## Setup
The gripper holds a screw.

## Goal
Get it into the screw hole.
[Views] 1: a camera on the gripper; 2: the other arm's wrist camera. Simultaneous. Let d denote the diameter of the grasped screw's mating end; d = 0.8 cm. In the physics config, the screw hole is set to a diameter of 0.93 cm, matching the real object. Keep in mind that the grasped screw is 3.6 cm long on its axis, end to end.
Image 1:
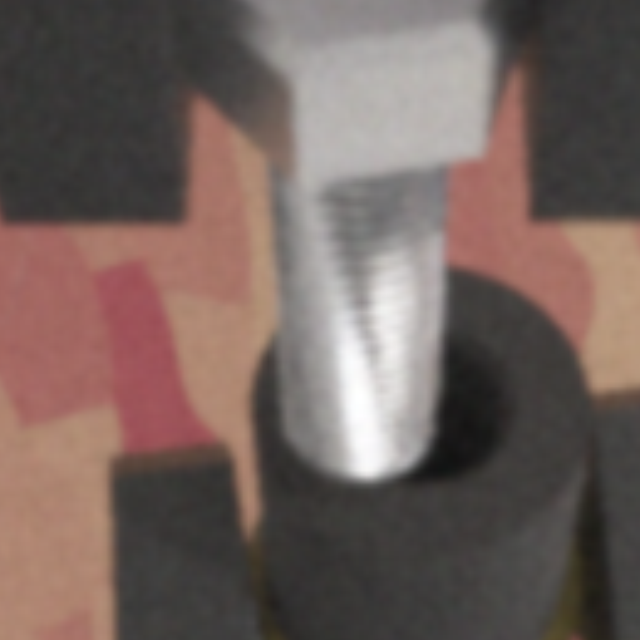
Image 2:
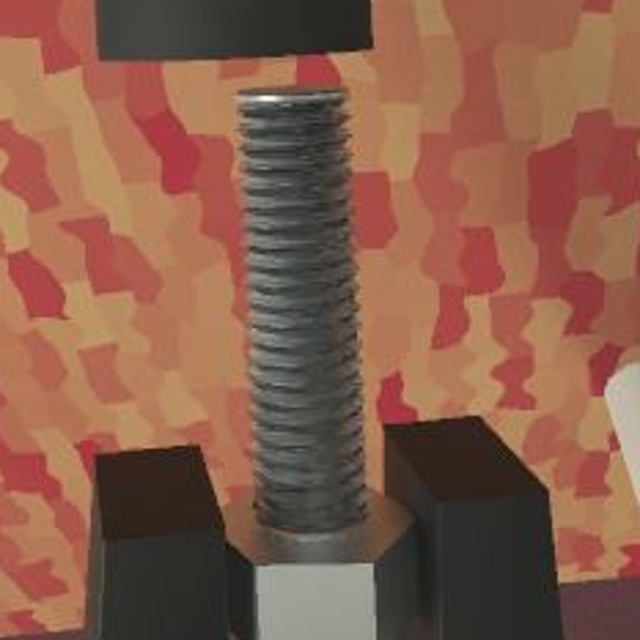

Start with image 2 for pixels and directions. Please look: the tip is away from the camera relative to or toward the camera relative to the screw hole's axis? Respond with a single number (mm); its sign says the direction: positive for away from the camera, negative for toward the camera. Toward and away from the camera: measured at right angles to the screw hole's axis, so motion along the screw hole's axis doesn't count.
-1.6
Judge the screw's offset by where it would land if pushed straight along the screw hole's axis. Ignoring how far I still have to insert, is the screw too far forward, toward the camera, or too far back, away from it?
It's too far forward.
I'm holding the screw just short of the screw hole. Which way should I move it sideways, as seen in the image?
Left.
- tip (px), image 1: [359, 417]
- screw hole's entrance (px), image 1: [420, 403]
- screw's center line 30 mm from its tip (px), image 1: [357, 33]
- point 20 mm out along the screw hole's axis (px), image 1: [431, 178]
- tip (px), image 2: [292, 88]
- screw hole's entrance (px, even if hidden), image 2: [235, 53]
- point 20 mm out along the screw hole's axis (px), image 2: [248, 343]
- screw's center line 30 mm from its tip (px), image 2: [311, 531]
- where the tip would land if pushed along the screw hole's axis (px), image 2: [290, 52]
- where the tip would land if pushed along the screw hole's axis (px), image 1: [359, 440]
